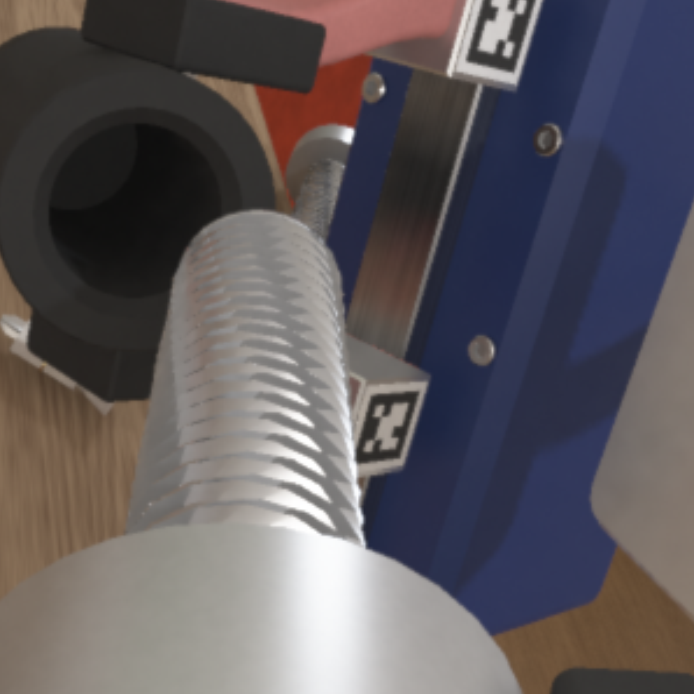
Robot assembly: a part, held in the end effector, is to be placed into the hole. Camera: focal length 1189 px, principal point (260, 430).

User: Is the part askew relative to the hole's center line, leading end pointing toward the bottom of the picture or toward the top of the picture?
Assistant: Up
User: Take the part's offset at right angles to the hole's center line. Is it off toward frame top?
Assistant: No
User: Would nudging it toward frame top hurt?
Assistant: No
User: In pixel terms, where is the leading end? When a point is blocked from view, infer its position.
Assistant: (257, 284)
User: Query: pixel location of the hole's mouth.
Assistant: (140, 216)
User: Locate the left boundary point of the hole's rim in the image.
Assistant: (51, 222)
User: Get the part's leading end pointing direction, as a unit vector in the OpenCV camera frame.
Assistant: [0.02, -0.51, 0.86]
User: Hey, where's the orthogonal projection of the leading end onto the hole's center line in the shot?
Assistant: (146, 223)
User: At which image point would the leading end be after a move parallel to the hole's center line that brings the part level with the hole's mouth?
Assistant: (249, 276)
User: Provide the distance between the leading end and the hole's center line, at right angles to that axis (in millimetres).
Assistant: 16 mm
